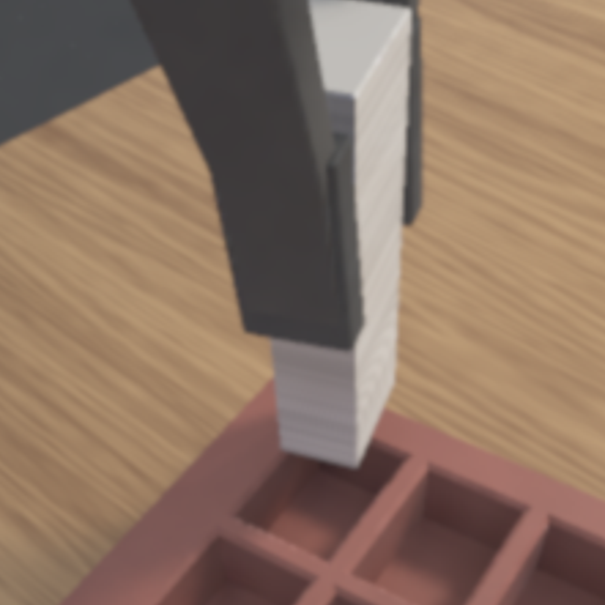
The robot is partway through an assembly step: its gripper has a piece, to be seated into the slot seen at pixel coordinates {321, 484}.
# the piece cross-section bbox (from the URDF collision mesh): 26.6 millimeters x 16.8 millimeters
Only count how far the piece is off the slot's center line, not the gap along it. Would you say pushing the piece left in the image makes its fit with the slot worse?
No
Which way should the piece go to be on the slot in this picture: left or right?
left
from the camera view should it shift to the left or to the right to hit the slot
to the left
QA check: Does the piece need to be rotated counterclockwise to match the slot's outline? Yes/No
No
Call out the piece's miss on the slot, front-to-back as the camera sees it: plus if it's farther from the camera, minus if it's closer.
+11.5 mm
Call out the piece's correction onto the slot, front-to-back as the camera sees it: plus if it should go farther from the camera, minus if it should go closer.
-11.5 mm
